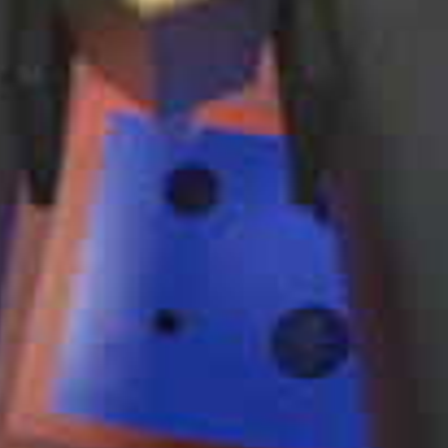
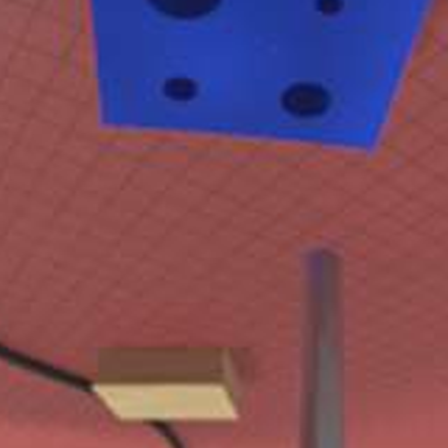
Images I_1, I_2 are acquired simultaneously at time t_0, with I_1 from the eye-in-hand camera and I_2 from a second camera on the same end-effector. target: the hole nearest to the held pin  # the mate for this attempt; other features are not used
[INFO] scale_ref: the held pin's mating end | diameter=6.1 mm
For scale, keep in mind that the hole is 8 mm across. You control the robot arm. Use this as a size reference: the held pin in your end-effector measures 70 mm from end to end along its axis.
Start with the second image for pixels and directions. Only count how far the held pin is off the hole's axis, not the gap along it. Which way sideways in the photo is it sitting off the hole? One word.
right
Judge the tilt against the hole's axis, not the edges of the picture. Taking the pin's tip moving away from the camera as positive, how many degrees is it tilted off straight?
-2°
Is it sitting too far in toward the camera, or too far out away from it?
Too far out away from it
